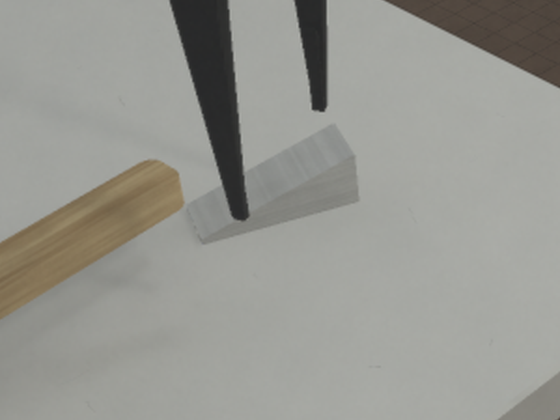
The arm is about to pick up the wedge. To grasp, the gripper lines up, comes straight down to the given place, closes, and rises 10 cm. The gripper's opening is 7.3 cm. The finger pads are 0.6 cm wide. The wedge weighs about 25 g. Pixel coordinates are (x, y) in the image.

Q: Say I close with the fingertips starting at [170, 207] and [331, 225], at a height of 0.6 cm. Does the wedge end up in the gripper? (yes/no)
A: no
